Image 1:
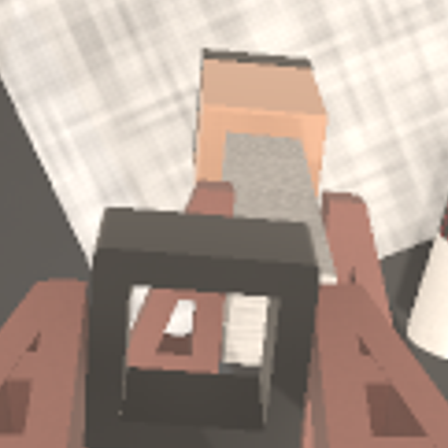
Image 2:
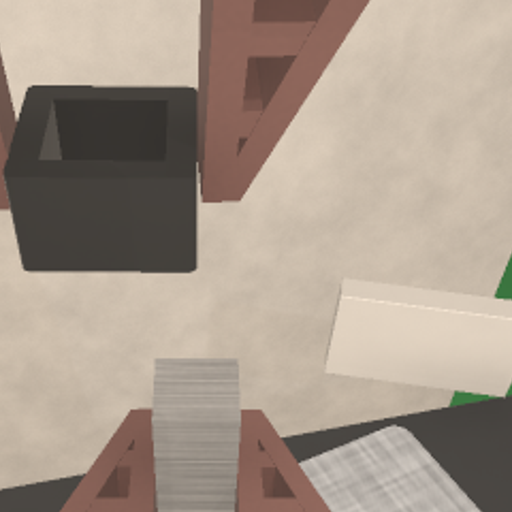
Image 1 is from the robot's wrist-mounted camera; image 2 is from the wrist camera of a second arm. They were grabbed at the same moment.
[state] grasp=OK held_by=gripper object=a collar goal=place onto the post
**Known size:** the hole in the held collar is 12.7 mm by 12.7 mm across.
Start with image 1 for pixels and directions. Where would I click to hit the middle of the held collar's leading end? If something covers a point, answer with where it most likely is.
[199, 310]
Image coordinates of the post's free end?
[279, 320]
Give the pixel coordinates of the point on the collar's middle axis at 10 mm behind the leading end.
[198, 353]
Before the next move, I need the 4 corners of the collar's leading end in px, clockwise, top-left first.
[102, 204], [312, 221], [289, 409], [91, 394]
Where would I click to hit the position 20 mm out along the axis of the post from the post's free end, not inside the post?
[290, 399]
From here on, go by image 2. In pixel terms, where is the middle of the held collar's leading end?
[115, 223]
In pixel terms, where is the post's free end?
[196, 388]
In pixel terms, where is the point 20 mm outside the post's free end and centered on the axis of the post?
[196, 261]
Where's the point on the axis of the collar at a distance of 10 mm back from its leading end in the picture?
[108, 142]
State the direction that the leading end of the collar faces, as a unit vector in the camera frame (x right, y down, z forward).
[-0.02, 0.64, 0.77]
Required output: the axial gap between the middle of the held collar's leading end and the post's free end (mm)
19.3
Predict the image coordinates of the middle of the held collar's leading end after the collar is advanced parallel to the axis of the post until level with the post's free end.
[126, 345]
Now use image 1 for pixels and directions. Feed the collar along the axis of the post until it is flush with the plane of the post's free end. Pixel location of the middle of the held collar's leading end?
[199, 243]
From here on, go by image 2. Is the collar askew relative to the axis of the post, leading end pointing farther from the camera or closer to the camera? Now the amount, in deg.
0.0°
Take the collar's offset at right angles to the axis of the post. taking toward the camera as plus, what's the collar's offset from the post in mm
-8.7 mm
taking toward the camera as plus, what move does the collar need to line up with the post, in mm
+8.7 mm
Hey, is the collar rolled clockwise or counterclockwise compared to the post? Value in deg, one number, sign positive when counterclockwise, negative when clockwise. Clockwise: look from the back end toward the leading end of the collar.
0.4
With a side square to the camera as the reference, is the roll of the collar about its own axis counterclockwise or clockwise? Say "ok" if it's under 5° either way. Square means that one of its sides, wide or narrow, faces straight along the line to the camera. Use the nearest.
Clockwise
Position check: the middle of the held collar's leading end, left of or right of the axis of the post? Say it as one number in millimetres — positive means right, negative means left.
-9.0
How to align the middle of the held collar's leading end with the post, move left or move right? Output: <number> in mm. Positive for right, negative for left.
9.0
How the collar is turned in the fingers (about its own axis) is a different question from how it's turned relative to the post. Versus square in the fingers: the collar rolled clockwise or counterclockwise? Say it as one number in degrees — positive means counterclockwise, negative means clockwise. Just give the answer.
-4.4
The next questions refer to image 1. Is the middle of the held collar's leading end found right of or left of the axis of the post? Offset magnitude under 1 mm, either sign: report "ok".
Left
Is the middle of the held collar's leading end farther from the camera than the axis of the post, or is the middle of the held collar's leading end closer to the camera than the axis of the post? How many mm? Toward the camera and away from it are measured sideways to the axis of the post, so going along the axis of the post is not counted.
9.6 mm closer
